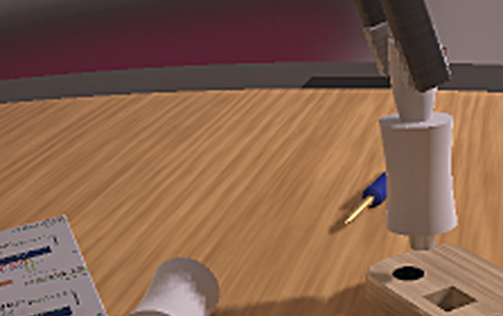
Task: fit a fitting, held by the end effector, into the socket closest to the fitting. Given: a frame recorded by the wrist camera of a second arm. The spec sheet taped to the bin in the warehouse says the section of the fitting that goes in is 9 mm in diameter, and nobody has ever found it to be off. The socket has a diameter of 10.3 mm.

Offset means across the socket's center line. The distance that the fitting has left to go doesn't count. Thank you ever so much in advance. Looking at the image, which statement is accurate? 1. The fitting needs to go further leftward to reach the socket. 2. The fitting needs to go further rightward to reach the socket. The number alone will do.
1
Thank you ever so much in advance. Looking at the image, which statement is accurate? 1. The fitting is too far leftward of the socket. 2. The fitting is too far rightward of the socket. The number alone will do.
2
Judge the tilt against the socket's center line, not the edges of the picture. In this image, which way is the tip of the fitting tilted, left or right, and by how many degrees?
Right, 2 degrees
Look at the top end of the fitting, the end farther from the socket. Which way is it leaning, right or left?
Left
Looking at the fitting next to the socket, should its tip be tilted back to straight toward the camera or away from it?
Its tip should be tilted back away from the camera.
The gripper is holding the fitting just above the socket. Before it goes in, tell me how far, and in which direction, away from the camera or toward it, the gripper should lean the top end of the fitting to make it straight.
3 degrees, toward the camera
